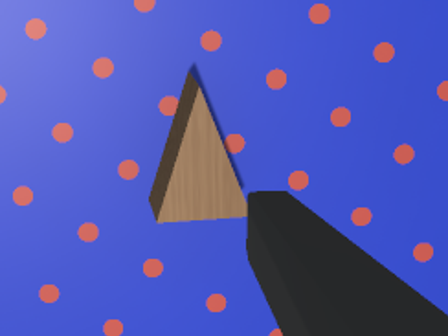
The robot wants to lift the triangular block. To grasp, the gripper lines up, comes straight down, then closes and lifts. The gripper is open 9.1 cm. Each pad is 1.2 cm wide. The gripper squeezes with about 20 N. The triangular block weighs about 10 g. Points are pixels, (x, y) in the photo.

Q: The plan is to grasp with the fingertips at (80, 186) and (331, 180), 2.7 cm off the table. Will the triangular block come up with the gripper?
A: No
